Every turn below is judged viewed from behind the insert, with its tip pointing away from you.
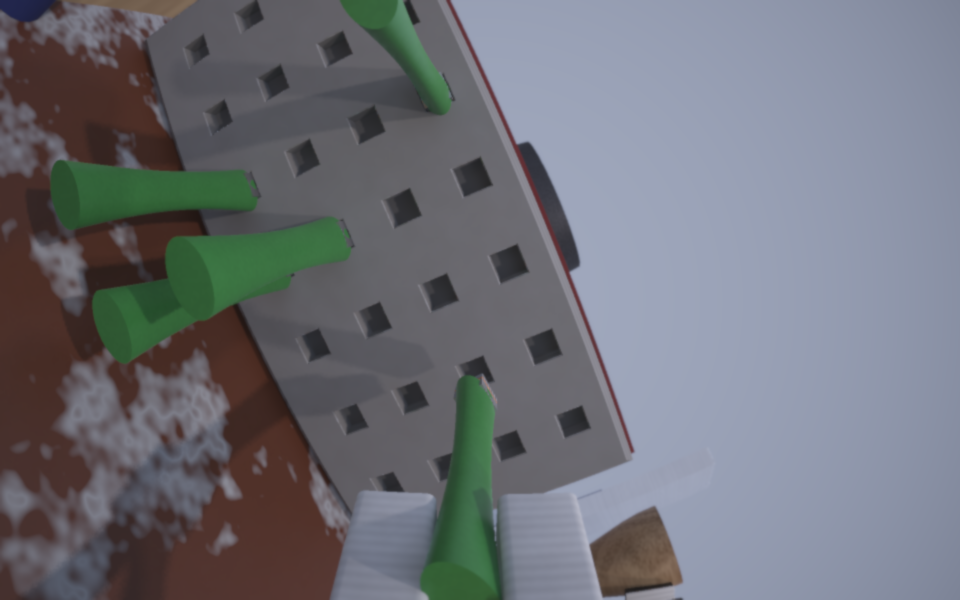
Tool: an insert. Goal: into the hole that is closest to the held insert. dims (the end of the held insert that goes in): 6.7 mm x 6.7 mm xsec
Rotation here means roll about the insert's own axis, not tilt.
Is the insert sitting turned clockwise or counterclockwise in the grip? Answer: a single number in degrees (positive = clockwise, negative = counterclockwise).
-29.4

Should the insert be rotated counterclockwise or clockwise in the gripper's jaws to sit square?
clockwise
